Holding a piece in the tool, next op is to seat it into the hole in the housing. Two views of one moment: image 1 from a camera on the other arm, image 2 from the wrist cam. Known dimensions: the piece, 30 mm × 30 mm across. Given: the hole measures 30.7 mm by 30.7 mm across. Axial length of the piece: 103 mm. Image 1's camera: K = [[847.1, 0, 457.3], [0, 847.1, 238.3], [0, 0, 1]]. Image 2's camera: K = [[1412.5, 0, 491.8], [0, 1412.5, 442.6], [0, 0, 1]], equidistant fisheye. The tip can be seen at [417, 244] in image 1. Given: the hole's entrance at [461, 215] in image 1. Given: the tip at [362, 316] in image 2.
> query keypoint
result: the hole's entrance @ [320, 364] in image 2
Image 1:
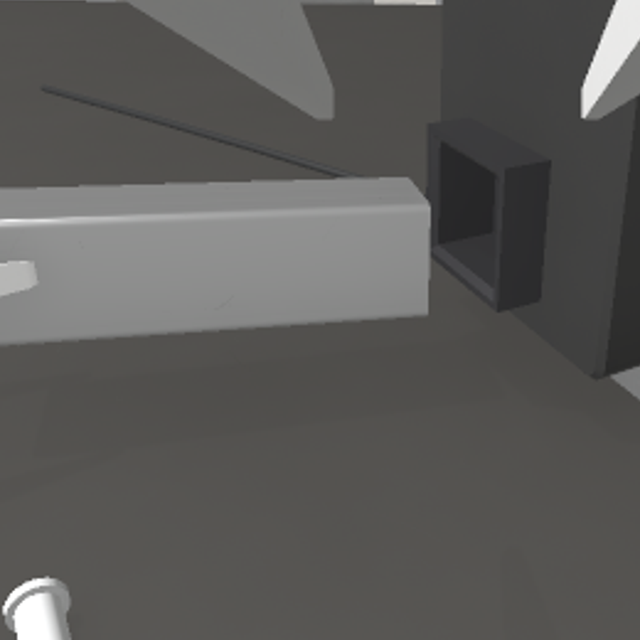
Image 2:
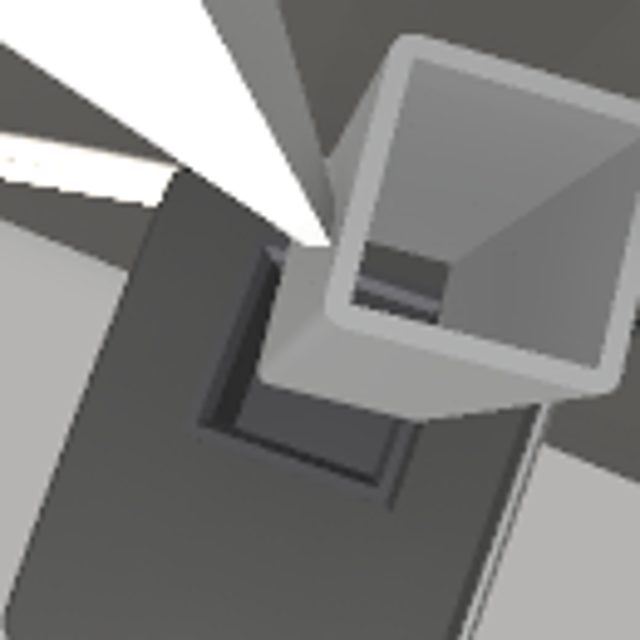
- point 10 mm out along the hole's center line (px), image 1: [426, 222]
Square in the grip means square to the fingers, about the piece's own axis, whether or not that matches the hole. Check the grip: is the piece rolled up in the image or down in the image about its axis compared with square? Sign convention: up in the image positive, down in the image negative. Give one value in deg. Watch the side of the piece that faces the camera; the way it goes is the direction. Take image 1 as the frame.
-14
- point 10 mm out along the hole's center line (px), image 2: [311, 352]
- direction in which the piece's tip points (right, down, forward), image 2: [-0.22, 0.01, 0.97]
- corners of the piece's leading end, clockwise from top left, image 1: [406, 175], [430, 204], [427, 318], [405, 277]
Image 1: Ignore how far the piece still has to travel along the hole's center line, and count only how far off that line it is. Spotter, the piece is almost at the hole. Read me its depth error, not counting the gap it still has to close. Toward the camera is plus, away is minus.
-9.3 mm
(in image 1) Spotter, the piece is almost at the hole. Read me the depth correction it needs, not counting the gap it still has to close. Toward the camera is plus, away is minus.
+9.3 mm
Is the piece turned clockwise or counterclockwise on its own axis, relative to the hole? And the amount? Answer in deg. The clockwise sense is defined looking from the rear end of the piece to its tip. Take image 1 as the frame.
counterclockwise, 6°
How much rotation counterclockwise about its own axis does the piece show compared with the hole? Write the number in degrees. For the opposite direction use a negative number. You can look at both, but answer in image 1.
6
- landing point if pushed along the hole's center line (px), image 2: [368, 328]
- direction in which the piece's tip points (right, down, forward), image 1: [0.97, -0.05, 0.25]
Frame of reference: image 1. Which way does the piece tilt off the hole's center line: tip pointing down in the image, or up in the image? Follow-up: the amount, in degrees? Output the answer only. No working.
down, 9°
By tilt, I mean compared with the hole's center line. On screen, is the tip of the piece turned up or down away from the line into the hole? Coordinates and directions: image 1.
down
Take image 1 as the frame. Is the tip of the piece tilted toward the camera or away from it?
toward
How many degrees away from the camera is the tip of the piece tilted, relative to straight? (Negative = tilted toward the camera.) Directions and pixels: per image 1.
-13°
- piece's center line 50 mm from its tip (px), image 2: [413, 279]
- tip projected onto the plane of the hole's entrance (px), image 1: [449, 237]
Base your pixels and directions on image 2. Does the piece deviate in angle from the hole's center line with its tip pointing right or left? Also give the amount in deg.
left, 14°
